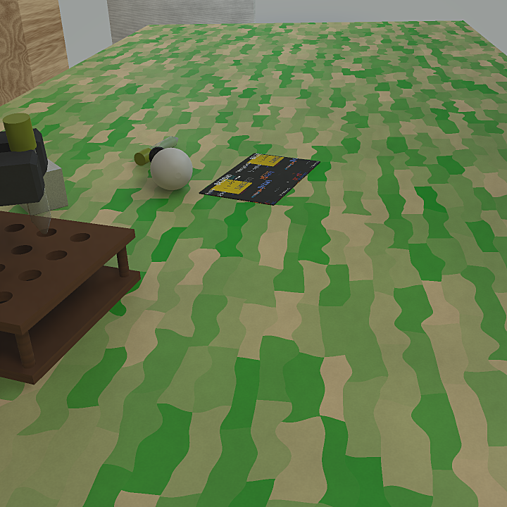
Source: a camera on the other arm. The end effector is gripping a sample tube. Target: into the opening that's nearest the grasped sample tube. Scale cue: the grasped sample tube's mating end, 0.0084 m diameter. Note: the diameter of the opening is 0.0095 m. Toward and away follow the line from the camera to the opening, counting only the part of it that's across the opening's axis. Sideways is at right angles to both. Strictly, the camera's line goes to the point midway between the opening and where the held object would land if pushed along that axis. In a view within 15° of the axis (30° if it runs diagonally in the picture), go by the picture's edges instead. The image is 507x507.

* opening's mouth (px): (56, 255)
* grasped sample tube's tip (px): (44, 232)
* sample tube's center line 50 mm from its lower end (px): (18, 125)
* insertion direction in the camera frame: [0.03, 0.88, 0.47]
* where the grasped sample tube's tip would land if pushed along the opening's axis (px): (50, 259)
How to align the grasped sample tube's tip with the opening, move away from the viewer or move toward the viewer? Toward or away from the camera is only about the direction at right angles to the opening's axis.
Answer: away
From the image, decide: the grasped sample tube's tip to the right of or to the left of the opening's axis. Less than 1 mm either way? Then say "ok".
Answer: left
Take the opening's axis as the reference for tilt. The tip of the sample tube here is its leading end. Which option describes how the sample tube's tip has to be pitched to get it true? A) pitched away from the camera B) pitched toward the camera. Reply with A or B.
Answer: B
